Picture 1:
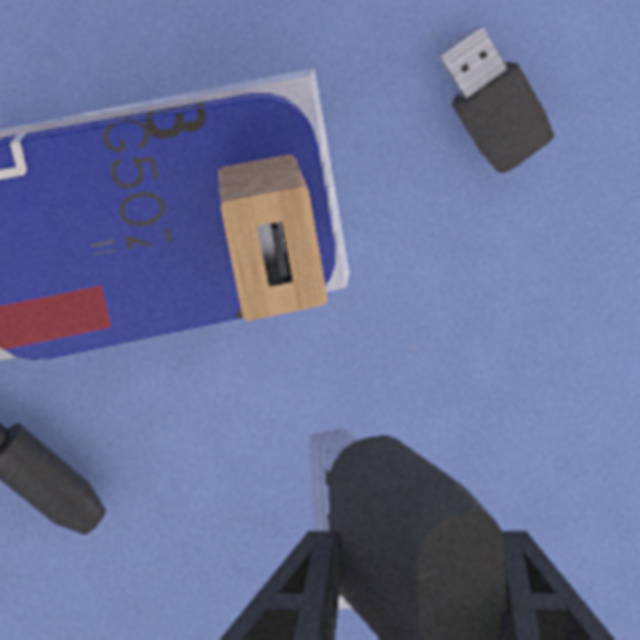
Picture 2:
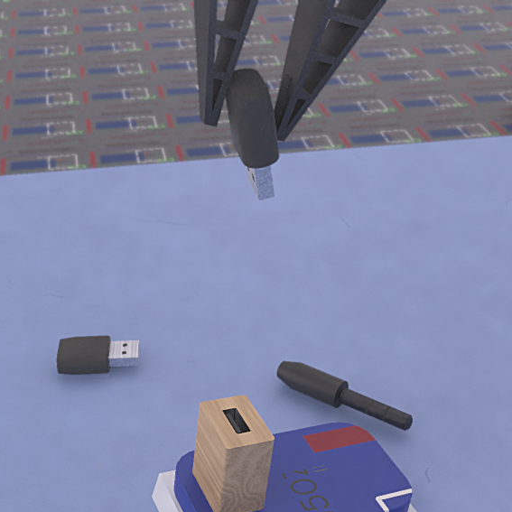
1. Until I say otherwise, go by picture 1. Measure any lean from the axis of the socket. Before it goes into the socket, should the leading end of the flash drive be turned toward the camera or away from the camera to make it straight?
toward
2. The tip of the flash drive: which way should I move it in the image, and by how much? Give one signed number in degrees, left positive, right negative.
-17°
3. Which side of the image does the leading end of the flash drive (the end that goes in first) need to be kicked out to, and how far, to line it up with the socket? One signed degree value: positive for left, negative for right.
-17°
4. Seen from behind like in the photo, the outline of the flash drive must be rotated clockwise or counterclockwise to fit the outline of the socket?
counterclockwise
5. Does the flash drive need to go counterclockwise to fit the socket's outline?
Yes
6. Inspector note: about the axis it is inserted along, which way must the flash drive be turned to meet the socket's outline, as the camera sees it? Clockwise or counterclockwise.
counterclockwise
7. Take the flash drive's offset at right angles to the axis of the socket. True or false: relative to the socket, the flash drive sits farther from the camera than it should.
True
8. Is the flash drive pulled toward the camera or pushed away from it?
pushed
